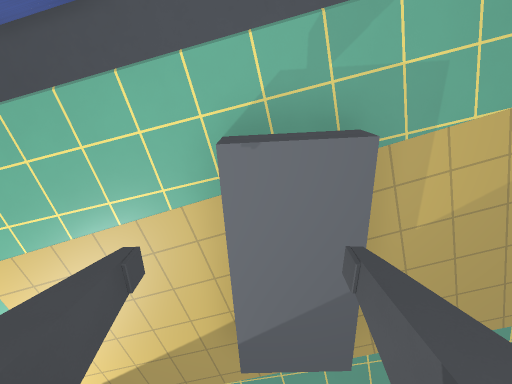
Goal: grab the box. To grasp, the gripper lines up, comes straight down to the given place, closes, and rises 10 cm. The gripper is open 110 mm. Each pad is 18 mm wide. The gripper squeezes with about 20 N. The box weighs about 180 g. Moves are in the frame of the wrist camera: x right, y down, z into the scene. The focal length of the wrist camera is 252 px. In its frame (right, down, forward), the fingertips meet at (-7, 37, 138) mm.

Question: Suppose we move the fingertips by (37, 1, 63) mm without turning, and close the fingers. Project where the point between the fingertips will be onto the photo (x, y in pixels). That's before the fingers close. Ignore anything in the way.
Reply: (293, 239)

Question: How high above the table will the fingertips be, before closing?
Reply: 18 mm

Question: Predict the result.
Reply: It's held firmly, and lifts cleanly.

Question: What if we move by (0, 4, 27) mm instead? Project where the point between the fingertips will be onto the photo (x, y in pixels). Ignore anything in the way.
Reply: (244, 254)

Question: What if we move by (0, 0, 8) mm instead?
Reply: (243, 256)

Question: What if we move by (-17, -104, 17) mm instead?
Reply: (215, 82)
